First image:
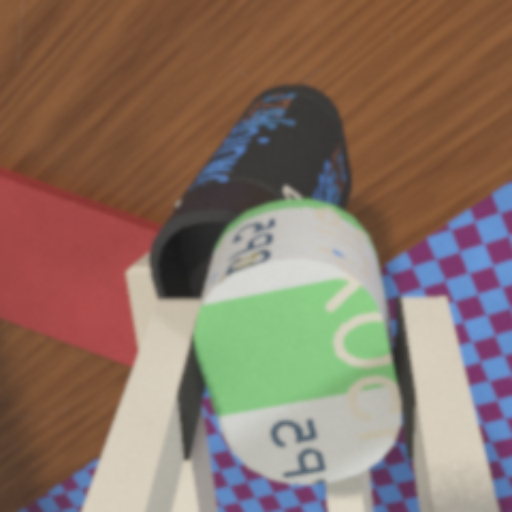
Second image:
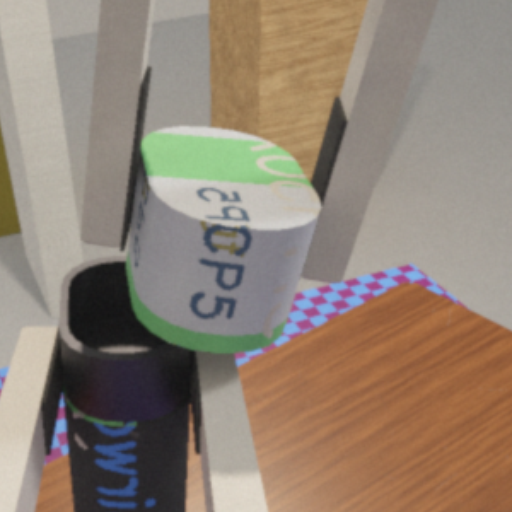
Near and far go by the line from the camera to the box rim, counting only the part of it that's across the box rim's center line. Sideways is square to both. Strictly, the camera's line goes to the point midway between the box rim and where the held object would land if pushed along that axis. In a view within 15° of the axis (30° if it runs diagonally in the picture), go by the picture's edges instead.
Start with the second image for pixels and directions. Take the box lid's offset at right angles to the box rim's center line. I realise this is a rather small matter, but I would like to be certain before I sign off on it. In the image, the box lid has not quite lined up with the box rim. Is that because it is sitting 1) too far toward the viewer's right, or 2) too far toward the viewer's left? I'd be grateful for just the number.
1

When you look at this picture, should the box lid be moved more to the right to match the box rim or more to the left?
left

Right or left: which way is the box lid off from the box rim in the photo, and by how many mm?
Right, 16.8 mm

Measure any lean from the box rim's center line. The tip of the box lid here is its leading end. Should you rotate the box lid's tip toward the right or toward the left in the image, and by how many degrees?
Toward the right, 8°

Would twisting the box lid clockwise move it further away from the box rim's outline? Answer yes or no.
No

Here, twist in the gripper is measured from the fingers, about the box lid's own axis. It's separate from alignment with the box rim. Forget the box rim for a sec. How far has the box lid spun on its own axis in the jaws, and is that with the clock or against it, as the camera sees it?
12 degrees against the clock
